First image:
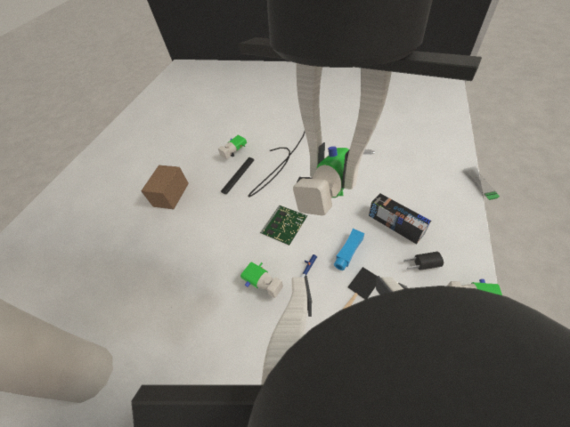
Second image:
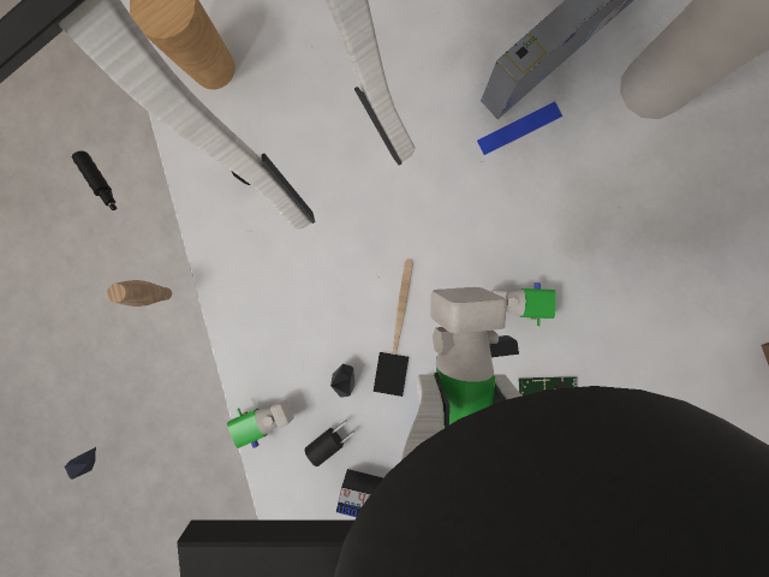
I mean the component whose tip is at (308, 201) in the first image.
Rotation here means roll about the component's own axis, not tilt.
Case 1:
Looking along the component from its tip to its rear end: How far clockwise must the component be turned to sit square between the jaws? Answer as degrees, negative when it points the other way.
+15

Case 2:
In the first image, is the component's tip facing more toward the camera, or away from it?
toward

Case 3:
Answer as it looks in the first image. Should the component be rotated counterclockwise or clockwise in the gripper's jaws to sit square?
clockwise
